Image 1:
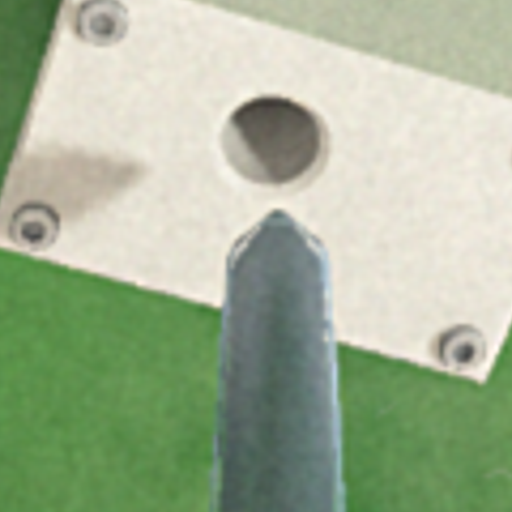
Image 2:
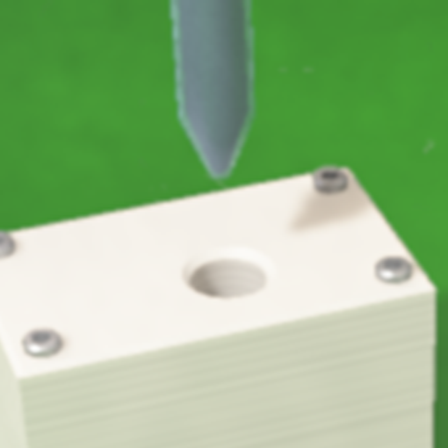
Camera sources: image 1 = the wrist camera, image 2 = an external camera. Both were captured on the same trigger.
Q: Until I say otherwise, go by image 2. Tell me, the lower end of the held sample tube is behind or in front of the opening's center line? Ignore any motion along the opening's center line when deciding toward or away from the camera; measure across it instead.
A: in front
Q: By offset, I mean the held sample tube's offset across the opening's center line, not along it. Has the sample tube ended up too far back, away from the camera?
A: No
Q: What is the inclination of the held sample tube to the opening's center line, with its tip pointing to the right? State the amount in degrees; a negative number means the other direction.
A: 0.0
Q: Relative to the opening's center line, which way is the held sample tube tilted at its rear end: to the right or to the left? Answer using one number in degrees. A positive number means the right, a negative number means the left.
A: 0.0
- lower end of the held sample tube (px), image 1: [278, 219]
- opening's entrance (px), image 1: [270, 145]
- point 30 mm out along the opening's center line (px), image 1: [268, 272]
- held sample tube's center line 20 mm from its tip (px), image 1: [277, 316]
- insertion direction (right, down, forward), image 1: [-0.04, -0.33, 0.94]
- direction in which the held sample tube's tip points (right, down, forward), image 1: [-0.04, -0.33, 0.94]
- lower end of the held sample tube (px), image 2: [219, 173]
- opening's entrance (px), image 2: [228, 272]
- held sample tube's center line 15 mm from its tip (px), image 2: [215, 90]
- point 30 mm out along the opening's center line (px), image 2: [220, 112]
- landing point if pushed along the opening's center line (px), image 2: [225, 275]
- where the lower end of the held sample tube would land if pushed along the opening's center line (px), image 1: [278, 142]
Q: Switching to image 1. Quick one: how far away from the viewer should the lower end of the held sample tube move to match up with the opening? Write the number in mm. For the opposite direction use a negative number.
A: 0.5
